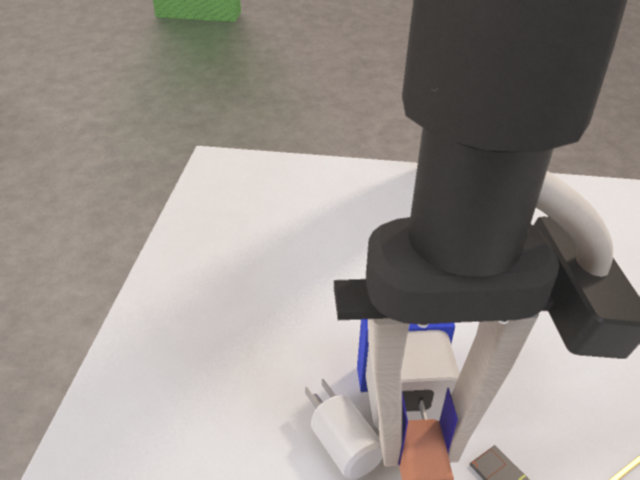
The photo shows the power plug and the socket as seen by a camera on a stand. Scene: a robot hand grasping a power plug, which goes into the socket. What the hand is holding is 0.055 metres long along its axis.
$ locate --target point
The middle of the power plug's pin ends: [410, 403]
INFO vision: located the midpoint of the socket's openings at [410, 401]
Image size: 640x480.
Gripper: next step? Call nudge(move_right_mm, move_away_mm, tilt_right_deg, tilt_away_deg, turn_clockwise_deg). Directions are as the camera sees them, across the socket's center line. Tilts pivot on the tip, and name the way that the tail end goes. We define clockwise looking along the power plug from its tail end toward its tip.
nudge(0.3, 0.0, 0, 0, 0)
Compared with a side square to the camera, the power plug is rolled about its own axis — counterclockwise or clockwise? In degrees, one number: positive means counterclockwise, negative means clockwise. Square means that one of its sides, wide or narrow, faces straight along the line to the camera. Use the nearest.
-14
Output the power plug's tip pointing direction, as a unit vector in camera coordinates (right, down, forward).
[-0.07, -0.65, 0.76]
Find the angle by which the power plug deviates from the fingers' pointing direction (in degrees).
90
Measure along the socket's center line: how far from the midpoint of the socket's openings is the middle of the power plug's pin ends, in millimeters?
1.7 mm
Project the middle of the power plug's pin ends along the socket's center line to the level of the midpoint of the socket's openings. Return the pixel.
[410, 401]
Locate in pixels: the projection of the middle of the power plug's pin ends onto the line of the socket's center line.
[411, 403]
